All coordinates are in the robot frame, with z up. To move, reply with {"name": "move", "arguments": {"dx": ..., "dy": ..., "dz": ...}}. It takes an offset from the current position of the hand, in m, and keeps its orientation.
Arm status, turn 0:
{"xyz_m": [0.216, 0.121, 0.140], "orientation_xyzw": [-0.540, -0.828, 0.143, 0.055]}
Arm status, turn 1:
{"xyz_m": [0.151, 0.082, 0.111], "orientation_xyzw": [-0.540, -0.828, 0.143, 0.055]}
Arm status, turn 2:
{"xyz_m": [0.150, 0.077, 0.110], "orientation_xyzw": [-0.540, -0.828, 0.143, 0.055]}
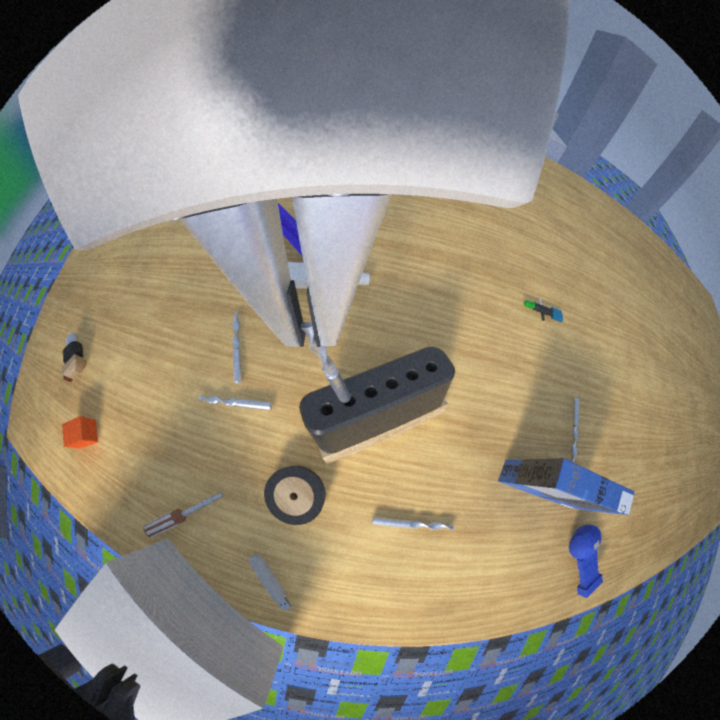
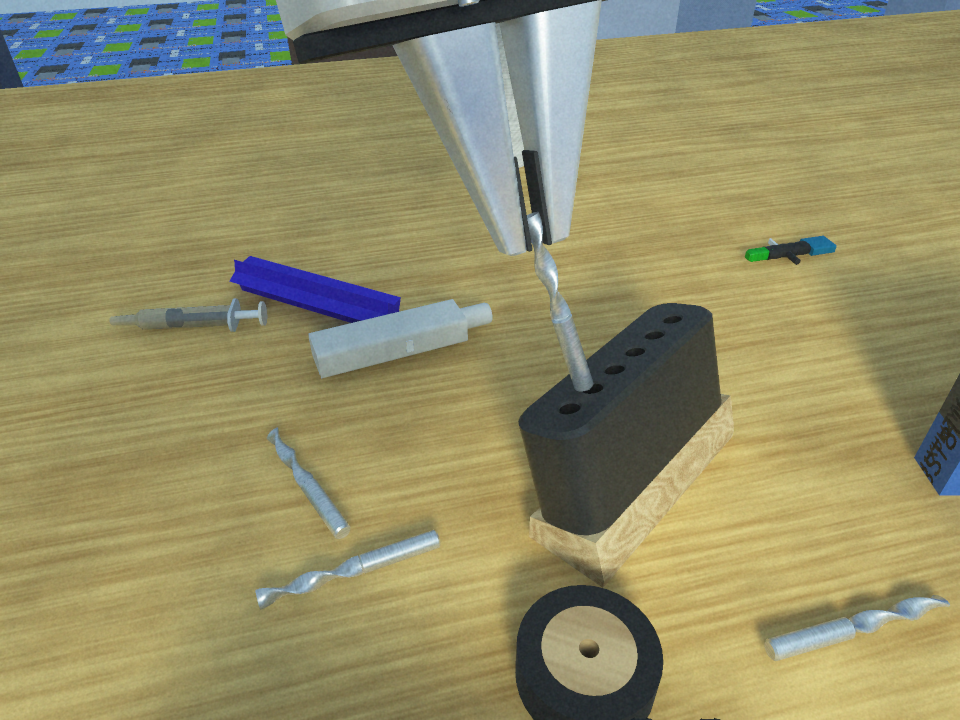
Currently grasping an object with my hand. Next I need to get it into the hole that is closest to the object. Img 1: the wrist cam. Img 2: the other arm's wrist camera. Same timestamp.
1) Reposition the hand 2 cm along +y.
{"name": "move", "arguments": {"dx": 0.000, "dy": 0.020, "dz": 0.000}}
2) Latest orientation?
[-0.540, -0.828, 0.143, 0.055]
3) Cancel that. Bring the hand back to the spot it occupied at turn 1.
{"name": "move", "arguments": {"dx": 0.001, "dy": 0.005, "dz": 0.001}}
